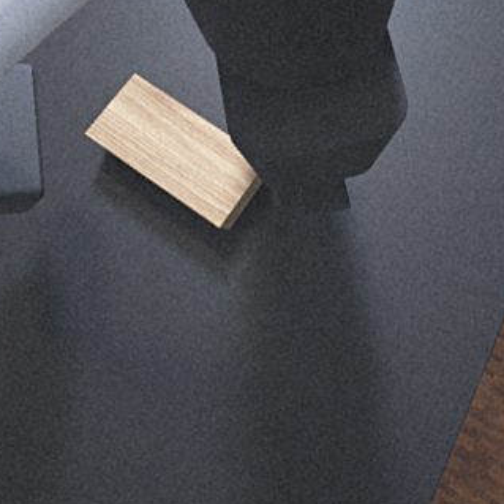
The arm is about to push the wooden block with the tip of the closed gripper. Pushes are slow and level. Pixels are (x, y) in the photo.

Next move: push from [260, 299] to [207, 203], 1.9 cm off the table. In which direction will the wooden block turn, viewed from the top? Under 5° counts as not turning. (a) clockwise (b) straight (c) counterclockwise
b
